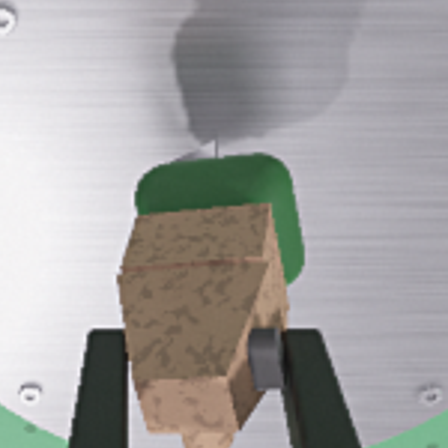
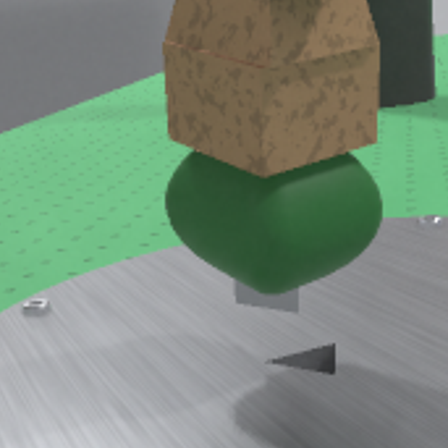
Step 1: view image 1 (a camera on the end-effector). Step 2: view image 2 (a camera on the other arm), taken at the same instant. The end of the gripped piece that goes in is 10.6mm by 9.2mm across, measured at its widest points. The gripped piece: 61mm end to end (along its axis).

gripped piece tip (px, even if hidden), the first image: (229, 178)
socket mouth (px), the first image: (197, 167)
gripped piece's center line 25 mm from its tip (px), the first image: (214, 256)
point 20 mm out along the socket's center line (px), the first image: (203, 224)
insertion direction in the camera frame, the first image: [0.00, -0.54, 0.84]
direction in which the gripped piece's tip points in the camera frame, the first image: [0.18, -0.53, 0.83]
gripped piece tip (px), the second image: (273, 300)
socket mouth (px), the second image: (311, 359)
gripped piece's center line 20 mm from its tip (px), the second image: (271, 182)
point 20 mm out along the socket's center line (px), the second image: (300, 237)
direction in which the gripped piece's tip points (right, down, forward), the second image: [0.04, 0.90, 0.43]
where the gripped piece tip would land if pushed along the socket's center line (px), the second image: (278, 353)
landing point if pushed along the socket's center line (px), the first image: (225, 153)
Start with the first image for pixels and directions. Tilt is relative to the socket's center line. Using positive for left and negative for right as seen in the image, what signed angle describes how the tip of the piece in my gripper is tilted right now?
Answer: -10.1°
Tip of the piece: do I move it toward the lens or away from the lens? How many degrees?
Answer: Toward the lens, 1.8°
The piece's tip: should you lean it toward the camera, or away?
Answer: toward
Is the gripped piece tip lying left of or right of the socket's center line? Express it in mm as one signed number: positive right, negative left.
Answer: 5.8
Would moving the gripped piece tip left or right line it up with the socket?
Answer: left
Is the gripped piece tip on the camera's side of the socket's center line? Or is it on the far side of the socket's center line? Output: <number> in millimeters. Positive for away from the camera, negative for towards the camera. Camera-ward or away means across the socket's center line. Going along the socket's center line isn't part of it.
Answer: -2.3
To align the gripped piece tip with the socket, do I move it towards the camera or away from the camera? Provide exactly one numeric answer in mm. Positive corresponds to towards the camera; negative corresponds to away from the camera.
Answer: -2.3
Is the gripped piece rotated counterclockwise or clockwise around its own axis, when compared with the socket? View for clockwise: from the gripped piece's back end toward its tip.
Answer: counterclockwise
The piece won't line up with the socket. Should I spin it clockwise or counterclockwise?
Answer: Spin it 13.3° clockwise.
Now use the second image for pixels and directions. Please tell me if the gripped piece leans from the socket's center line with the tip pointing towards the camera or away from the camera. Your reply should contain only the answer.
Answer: away
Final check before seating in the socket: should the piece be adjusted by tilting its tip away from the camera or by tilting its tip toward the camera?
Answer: It should be adjusted by tilting its tip 9.4° toward the camera.
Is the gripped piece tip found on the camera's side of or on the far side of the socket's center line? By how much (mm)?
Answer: 3.6 mm to the far side
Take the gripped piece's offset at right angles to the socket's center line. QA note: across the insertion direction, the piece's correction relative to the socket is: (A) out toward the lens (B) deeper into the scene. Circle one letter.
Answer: A
